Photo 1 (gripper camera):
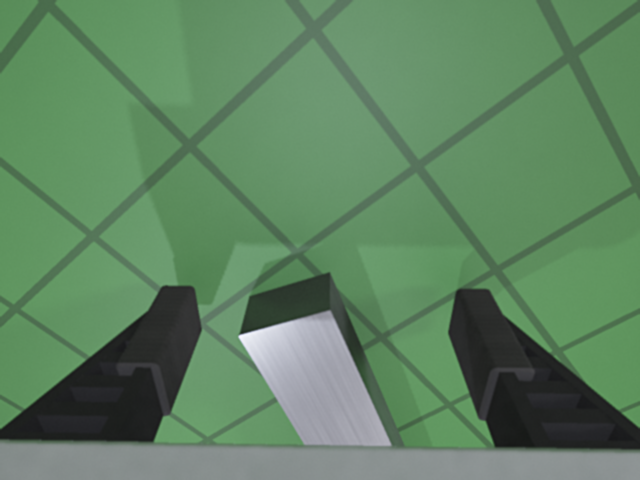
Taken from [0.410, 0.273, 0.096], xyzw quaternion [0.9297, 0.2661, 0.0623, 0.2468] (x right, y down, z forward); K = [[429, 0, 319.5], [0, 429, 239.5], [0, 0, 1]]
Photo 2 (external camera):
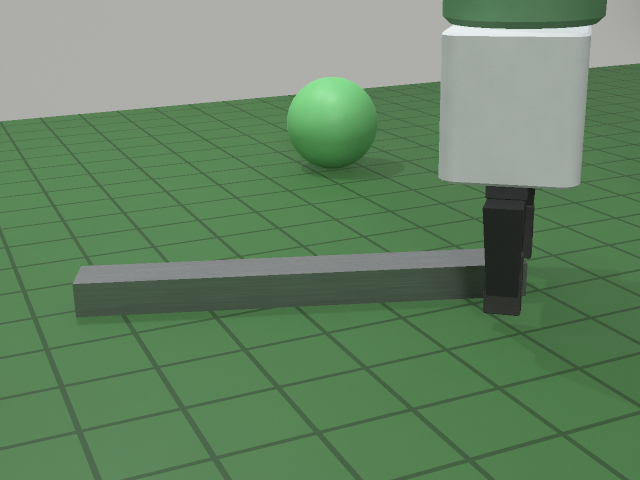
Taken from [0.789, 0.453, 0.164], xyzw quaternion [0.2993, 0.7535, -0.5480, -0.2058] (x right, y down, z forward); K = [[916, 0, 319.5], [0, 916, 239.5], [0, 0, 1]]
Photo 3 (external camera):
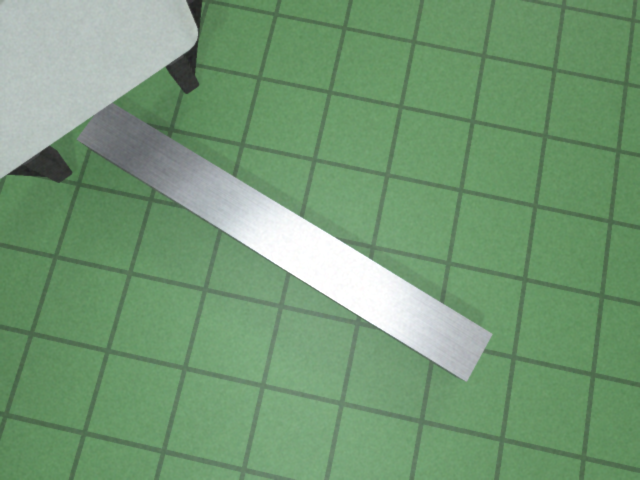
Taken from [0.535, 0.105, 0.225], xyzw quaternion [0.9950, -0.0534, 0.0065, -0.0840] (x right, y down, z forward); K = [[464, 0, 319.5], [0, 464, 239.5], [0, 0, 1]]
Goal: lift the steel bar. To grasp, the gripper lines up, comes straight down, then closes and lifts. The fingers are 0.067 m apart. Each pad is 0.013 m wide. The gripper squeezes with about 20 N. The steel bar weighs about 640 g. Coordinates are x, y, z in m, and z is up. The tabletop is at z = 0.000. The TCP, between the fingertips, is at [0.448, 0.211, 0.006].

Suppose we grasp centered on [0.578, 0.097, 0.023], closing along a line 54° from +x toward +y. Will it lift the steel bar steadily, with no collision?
No
